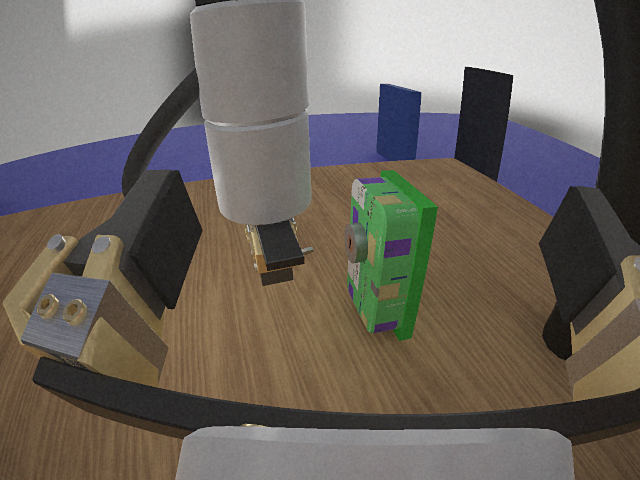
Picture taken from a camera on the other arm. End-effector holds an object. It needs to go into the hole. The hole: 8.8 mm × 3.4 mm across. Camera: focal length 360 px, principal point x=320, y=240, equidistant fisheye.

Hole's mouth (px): x=350, y=243
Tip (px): x=313, y=249
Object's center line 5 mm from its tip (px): x=307, y=251
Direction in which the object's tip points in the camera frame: [0.93, -0.36, -0.10]
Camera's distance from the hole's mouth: 27.7 cm
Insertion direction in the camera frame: [0.97, -0.12, 0.20]
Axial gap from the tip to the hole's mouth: 29.6 mm
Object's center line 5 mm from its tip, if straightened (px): x=306, y=249
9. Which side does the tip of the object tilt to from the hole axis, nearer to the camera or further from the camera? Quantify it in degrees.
18° nearer
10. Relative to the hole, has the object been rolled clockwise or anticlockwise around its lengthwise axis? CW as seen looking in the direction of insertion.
Clockwise
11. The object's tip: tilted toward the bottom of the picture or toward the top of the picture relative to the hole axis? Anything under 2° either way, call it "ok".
Up
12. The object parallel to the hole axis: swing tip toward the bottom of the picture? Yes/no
Yes
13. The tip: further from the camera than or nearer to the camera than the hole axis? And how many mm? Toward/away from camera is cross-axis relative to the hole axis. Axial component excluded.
Can't tell exactly from this view: somewhere between 10.0 mm nearer and 2.0 mm further. A closer look or another angle would help.
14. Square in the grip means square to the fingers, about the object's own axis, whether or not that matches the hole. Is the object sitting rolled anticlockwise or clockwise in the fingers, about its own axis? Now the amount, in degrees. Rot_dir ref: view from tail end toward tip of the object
Can't tell exactly from this view: somewhere between 59° clockwise and 15° clockwise. I'd look again from closer, or from another side.
